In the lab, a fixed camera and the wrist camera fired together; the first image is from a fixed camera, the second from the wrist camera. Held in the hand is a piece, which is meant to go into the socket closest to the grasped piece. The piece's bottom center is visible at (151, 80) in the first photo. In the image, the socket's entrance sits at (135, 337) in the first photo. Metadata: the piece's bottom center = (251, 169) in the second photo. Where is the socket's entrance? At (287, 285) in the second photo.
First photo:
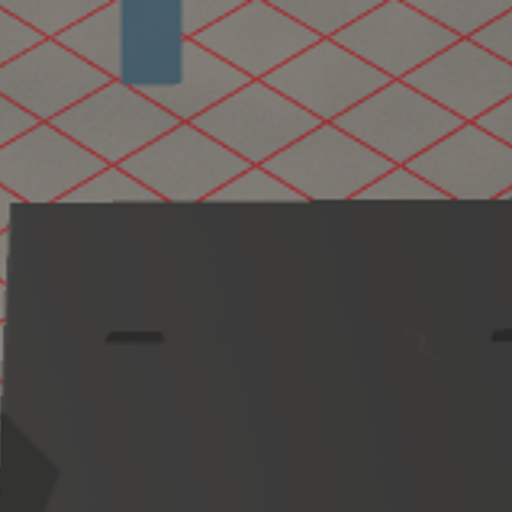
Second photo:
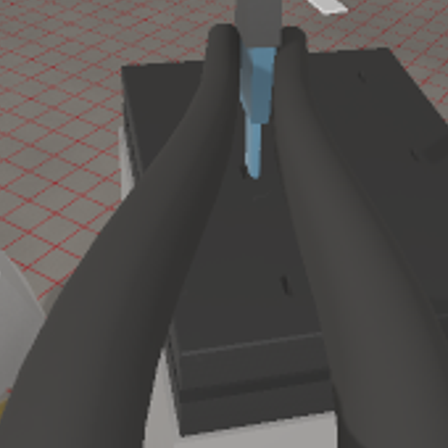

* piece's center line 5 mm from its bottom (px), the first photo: (151, 34)
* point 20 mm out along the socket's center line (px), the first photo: (133, 163)
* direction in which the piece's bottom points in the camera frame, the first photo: [0.03, 0.69, 0.72]
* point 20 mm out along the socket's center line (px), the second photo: (293, 190)
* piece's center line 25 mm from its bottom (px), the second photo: (257, 27)
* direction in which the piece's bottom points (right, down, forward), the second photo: [-0.05, 0.88, 0.47]
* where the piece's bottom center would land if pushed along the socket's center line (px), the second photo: (247, 284)
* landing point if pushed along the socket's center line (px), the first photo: (153, 290)
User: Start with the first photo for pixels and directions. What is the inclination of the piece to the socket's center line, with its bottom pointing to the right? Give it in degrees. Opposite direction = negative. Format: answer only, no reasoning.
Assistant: 0
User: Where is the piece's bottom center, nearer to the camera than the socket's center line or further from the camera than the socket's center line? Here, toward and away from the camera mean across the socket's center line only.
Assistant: further
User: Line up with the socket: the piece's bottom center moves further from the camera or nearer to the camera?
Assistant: nearer
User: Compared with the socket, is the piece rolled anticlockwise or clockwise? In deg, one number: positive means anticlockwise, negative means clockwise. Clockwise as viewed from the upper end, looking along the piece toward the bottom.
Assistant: 0
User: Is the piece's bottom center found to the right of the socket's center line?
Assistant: yes
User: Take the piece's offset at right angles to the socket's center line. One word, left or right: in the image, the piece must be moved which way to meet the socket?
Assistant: left
